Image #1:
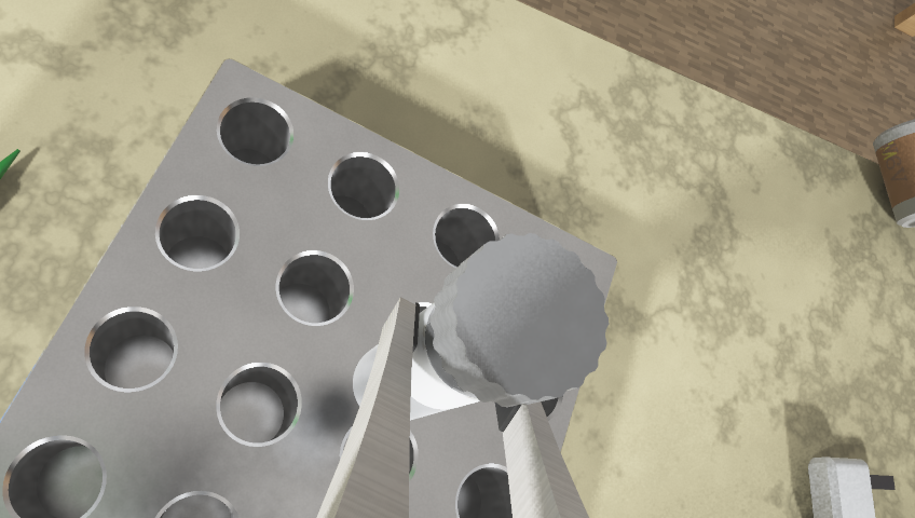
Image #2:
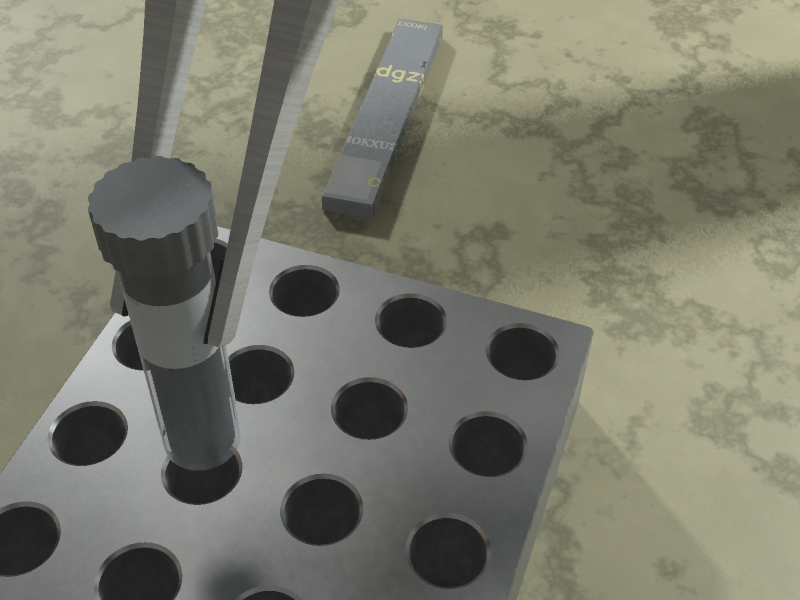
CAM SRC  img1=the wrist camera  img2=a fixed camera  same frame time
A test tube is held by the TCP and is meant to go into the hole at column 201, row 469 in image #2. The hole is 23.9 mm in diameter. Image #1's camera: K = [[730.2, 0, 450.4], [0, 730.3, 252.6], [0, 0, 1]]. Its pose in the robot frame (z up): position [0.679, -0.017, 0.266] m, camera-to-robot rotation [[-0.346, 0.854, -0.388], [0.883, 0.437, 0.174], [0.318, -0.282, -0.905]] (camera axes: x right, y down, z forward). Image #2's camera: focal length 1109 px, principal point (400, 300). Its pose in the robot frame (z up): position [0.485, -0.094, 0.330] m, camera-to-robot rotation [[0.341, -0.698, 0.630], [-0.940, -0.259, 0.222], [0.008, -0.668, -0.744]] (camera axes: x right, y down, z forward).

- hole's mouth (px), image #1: (379, 455)
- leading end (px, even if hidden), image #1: (391, 383)
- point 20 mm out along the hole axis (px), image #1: (394, 453)
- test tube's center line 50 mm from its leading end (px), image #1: (447, 356)
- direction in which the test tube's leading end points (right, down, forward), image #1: [-0.32, 0.28, 0.91]
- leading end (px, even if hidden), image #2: (202, 440)
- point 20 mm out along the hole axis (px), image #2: (193, 434)
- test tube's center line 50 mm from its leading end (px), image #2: (178, 325)
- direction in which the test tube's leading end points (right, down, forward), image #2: [-0.01, 0.67, 0.74]
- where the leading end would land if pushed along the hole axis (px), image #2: (219, 517)
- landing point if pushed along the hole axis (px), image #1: (359, 399)
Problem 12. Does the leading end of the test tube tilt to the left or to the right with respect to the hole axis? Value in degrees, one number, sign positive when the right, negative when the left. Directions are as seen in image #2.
0
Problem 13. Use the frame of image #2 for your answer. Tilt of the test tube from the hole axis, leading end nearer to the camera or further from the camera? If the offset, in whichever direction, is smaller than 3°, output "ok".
ok
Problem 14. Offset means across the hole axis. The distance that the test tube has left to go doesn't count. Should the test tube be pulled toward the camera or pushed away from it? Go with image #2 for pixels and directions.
pushed
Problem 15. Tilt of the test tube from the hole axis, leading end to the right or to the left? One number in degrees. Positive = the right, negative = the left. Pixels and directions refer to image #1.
0
